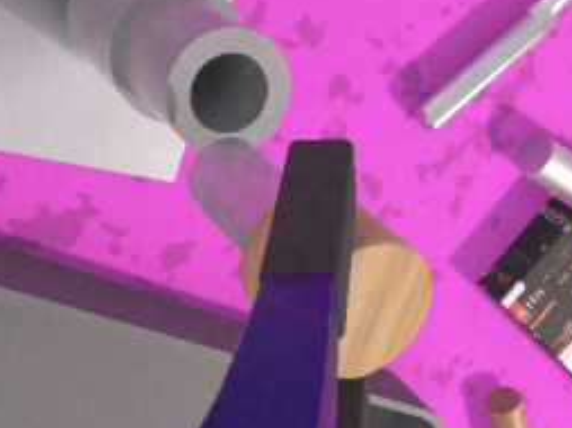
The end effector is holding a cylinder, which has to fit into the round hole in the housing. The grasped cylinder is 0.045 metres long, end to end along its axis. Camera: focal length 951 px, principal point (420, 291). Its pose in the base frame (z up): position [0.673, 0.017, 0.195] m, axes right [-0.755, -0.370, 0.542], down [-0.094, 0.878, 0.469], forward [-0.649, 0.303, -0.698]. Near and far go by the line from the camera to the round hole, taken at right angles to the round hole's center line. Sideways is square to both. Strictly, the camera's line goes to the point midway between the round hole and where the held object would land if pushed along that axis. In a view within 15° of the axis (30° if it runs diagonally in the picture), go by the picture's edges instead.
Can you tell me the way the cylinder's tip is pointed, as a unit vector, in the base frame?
[-0.01, 0.00, -1.00]
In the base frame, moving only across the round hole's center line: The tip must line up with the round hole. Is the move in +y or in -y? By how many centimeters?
1.10 cm -y
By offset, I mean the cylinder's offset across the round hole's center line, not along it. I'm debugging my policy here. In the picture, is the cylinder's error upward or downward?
Downward
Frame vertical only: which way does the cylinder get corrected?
Toward the top
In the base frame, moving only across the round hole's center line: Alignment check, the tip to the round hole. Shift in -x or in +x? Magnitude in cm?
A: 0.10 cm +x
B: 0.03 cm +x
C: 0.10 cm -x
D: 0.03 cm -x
C
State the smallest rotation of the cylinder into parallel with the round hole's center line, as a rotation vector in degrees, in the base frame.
[0, -1, 0]
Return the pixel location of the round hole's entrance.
(229, 93)
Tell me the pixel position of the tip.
(226, 176)
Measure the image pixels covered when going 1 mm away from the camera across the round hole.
5.5
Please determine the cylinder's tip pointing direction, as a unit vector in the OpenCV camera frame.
[-0.53, -0.47, 0.70]
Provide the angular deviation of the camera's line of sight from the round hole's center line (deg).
30
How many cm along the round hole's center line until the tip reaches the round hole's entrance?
0.92 cm
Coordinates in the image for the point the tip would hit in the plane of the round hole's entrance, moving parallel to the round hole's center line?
(204, 154)
